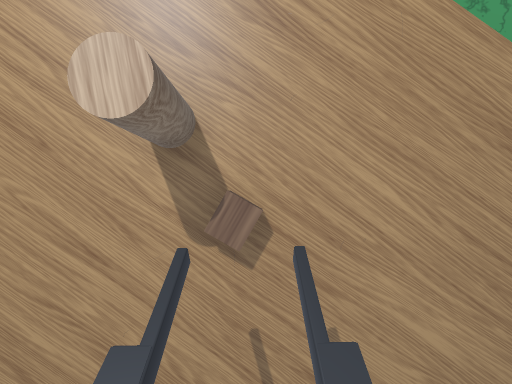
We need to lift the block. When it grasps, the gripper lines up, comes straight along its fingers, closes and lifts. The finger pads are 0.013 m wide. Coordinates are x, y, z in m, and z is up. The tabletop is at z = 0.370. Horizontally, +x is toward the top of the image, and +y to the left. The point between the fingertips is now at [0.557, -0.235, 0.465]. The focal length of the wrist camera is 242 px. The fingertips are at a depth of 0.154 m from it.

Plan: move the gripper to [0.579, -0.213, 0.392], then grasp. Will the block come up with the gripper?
No

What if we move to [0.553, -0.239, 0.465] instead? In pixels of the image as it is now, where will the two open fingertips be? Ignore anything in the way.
[195, 260] and [299, 258]

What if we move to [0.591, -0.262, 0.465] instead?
[232, 200] and [336, 199]
